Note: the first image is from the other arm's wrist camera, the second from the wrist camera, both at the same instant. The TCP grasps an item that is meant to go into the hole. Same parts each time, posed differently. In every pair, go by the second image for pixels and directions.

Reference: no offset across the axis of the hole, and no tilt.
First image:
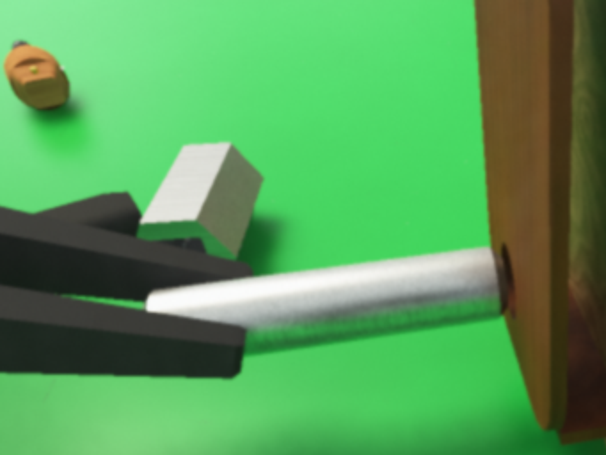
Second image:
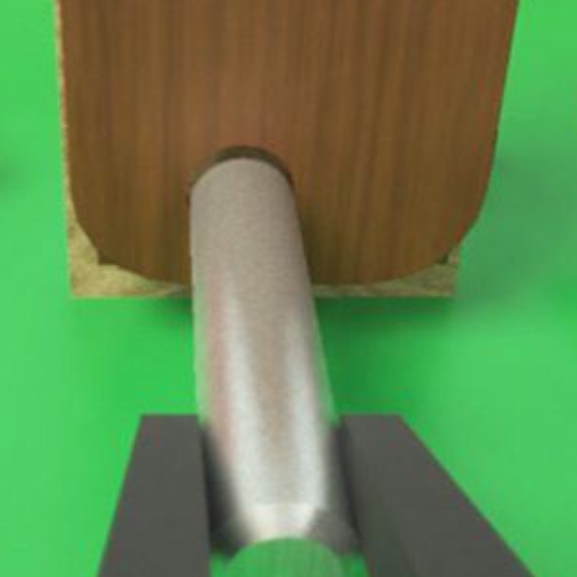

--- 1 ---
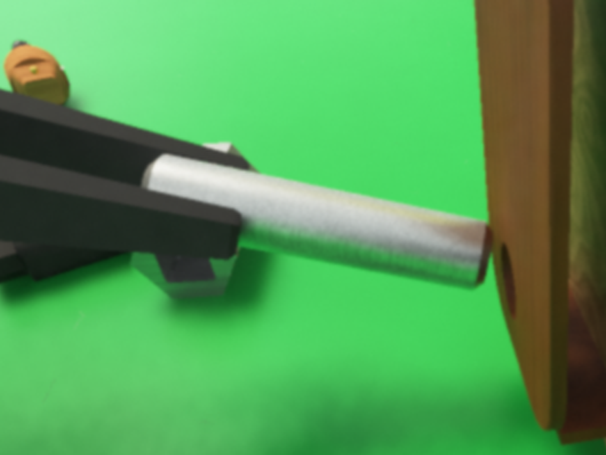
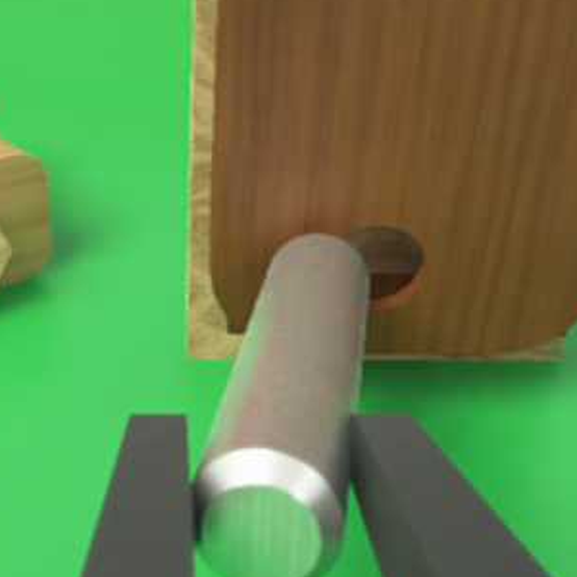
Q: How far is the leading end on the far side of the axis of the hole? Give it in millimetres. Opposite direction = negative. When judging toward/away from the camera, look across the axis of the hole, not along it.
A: -3
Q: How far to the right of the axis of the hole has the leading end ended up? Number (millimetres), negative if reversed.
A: -8
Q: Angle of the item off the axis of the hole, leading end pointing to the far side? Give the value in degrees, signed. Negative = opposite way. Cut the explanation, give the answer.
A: +17
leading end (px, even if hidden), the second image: [319, 277]
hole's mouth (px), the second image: [374, 269]
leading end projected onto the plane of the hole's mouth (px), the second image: [317, 266]

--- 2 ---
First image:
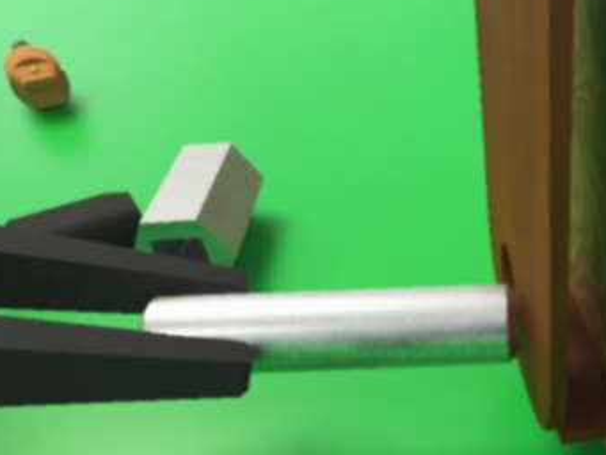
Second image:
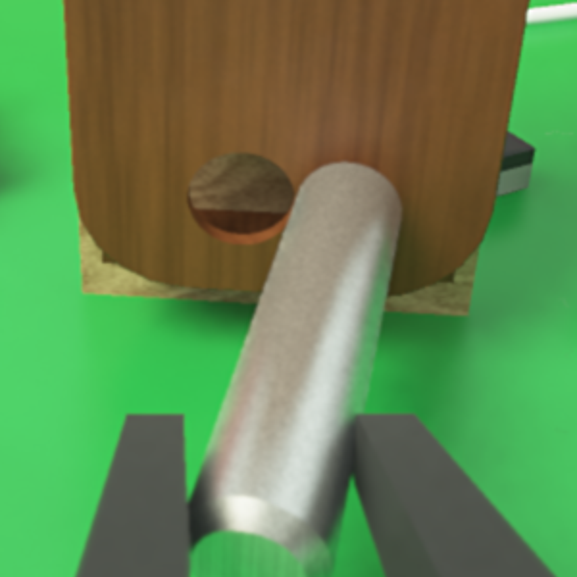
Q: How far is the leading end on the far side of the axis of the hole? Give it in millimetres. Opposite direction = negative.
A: 0
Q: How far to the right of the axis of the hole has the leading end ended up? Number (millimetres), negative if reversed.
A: +16
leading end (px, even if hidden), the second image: [350, 201]
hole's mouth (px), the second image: [241, 199]
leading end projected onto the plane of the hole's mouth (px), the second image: [350, 197]

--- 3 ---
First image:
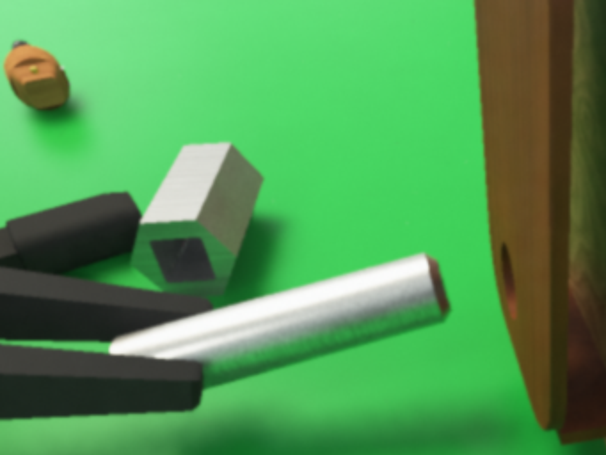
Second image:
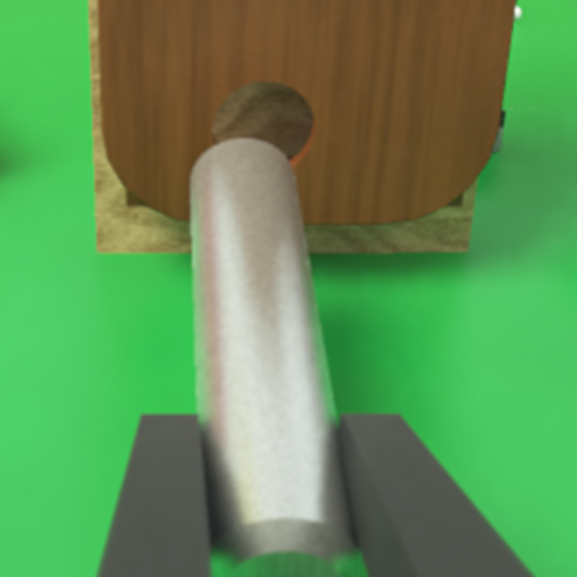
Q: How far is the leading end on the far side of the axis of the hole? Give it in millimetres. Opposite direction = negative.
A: +1
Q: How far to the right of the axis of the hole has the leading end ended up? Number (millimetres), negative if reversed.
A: -4
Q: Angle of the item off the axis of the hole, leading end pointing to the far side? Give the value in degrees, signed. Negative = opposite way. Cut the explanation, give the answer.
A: -9
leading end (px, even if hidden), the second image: [241, 174]
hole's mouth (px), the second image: [264, 129]
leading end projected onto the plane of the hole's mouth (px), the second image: [236, 139]

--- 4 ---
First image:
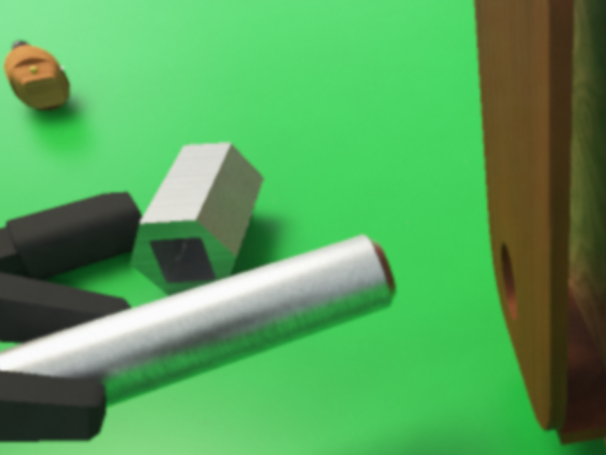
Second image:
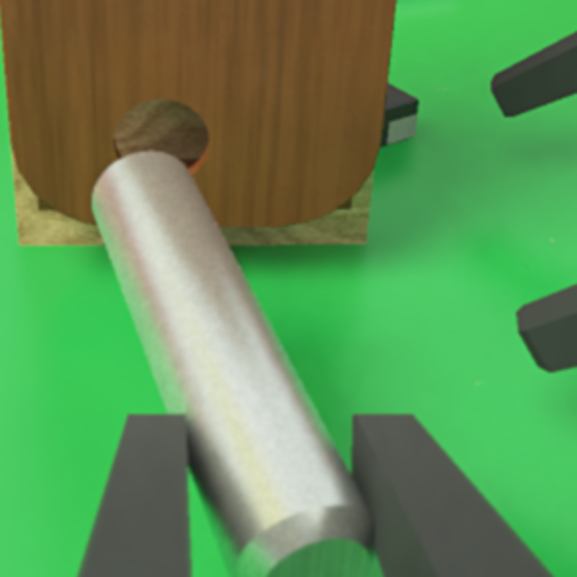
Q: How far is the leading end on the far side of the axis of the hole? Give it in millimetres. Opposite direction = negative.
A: -5
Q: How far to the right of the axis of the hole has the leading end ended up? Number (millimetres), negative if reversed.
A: -3
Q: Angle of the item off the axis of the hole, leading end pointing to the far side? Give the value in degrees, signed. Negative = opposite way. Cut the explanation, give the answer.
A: -3
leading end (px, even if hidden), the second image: [139, 188]
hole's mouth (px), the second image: [161, 142]
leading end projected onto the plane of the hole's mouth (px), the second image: [143, 115]
